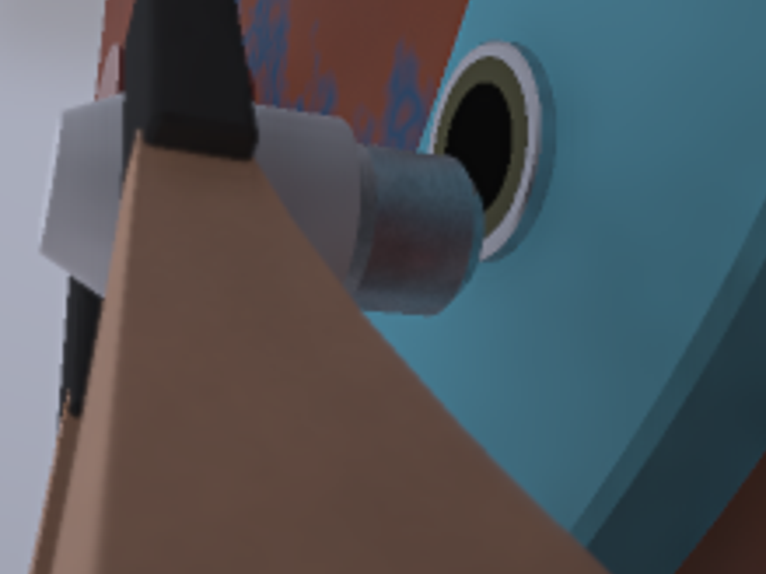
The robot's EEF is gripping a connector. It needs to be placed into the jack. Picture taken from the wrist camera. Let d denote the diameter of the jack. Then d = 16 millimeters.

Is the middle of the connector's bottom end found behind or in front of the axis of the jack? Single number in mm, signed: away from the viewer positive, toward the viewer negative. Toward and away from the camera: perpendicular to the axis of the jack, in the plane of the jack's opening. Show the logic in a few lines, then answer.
Tip at (457, 238), jack at (476, 149)
Gap along the axis ≈ 10.6 mm
Pushed straight in, it lands at (547, 245)
Its miss has a component of 82.0 px toward the viewer
Scale that way ≈ 4.79 px/mm
Offset = 82.0 / 4.79 = 17.1 mm
Final answer: -17.1
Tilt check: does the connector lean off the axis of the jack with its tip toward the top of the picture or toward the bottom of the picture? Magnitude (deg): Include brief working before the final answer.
Tip at (457, 238)
30 mm back along its center line: (147, 197)
If it were straight, that would be at (149, 204)
The difference has a component of 5.4 px toward the top of the picture
At about 11.45 px/mm, that's 5.4 / 11.45 = 0.5 mm
Its rear end leans asin(0.5 / 30) = 1° that way, so its tip points toward the bottom of the picture
Final answer: 1° down
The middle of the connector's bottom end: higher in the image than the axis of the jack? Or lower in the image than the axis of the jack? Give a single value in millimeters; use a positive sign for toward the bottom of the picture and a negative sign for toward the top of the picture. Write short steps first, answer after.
Tip at (457, 238), jack at (476, 149)
Gap along the axis ≈ 10.6 mm
Pushed straight in, it lands at (547, 245)
Its miss has a component of 87.6 px toward the bottom of the picture
Scale that way ≈ 9.31 px/mm
Offset = 87.6 / 9.31 = 9.4 mm
Final answer: 9.4
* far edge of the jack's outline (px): (445, 148)
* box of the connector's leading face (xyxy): [432, 183, 484, 294]
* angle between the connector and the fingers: 90°
